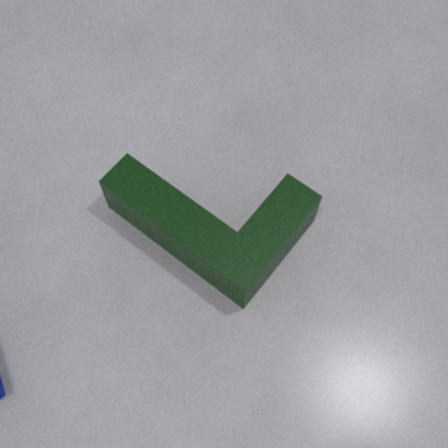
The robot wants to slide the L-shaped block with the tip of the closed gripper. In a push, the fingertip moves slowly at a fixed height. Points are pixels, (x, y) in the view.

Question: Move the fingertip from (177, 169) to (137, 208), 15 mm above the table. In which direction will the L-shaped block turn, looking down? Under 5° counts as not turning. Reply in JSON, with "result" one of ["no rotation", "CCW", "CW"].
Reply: {"result": "CCW"}
